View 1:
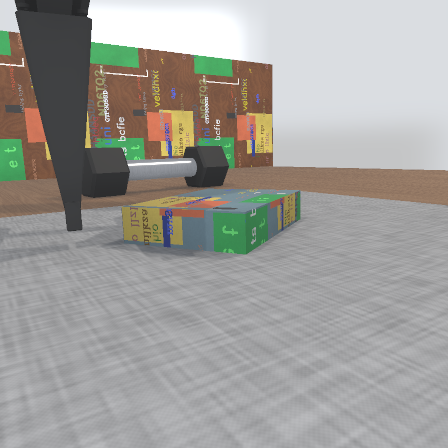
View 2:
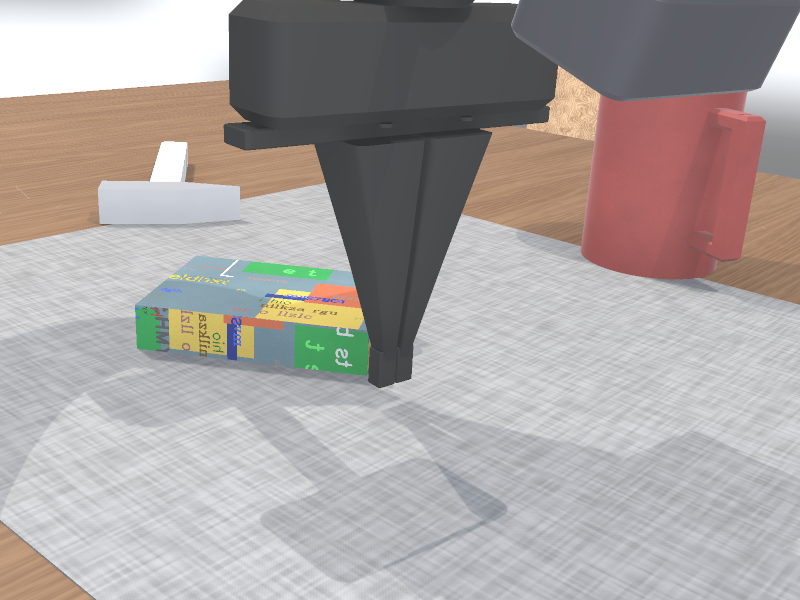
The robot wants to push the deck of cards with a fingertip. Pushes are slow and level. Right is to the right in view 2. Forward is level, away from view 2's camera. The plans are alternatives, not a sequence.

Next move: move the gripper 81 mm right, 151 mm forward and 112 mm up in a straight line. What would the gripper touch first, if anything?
Nothing

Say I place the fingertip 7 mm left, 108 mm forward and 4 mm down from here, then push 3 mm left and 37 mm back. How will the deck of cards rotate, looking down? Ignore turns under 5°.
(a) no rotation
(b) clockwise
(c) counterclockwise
b

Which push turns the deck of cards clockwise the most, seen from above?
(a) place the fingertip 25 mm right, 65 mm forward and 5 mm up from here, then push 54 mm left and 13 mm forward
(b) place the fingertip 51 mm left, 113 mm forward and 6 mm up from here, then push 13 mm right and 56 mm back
(b)

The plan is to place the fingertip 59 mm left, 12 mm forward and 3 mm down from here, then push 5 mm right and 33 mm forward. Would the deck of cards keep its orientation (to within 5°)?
Yes.

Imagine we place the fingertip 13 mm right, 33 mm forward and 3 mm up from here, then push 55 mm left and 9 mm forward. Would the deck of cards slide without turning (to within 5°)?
No

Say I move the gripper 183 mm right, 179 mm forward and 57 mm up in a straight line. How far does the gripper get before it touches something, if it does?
About 213 mm

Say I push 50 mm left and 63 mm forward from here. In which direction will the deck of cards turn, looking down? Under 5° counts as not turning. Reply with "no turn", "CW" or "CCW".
CCW

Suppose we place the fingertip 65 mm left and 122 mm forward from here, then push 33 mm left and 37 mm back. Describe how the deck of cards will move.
It slides, and turns counterclockwise by about 25° (seen from above).

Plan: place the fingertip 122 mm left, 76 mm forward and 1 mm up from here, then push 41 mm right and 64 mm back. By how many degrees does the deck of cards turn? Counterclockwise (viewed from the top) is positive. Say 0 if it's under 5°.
29

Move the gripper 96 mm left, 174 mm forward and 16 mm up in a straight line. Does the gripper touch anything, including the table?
Yes.

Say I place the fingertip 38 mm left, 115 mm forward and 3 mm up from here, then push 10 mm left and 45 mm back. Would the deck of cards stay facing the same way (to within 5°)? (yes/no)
yes

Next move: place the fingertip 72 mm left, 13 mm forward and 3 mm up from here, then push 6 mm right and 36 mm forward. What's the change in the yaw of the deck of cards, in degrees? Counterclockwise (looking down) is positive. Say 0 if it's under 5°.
-12

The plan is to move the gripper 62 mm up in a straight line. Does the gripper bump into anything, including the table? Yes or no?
No

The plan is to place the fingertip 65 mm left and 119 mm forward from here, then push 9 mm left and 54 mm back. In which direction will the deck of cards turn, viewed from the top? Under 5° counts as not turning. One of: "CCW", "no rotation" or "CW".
CCW

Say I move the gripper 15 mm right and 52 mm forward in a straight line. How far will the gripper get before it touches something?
All the way

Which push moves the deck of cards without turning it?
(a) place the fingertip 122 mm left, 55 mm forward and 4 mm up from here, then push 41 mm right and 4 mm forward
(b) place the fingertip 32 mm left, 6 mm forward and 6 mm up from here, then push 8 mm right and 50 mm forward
(a)
